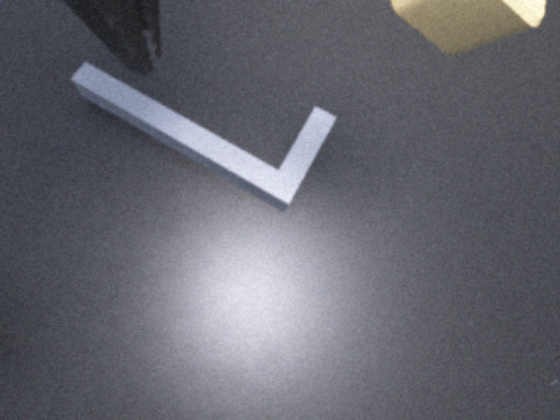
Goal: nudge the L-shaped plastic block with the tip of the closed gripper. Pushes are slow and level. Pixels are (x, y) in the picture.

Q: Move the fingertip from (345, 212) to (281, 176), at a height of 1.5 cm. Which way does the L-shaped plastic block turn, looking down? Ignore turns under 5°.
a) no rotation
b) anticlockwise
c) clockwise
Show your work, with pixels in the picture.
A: In the picture, it goes mostly left.
The center of mass is at (211, 139).
The push's line passes through the center of mass.
Pushing left, through the center of mass, slides it with almost no turn.
Answer: a
